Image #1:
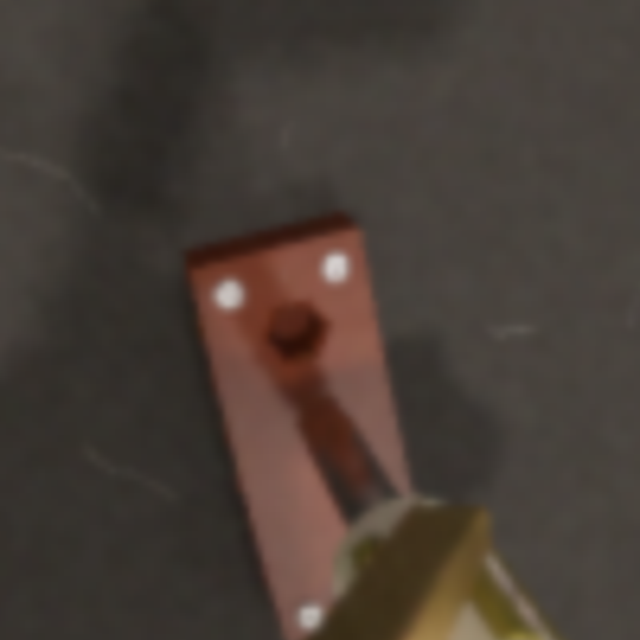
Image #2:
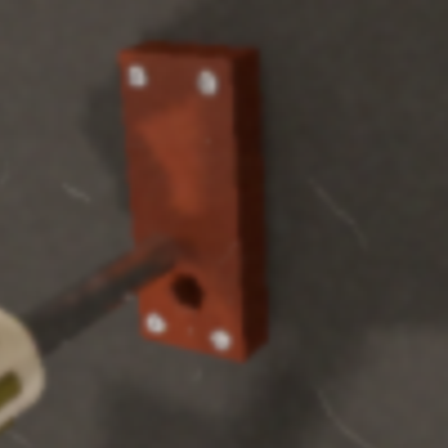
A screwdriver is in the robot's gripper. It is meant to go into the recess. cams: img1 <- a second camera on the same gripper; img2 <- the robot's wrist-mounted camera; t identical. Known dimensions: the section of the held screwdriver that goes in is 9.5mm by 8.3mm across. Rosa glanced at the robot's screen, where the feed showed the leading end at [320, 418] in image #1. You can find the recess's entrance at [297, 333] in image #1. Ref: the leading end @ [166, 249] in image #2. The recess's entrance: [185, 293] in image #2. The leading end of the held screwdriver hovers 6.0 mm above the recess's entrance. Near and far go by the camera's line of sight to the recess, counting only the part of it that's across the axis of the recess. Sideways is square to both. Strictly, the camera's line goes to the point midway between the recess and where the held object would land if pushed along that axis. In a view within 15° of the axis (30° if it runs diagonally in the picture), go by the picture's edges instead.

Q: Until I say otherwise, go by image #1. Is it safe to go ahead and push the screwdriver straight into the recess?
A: Not yet. Twist the screwdriver 3 degrees counterclockwise, as seen from its tail end. Move the screwdriver 0.8 mm left and 13.8 mm up in the image. Then guide it straight in.
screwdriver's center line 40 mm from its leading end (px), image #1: [375, 515]
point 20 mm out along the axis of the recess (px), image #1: [319, 371]
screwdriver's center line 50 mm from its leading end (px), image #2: [26, 340]
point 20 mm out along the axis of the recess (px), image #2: [137, 327]
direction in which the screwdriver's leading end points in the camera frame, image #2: [0.49, -0.33, 0.81]
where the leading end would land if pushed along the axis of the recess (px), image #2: [180, 240]
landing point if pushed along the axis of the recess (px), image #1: [314, 405]
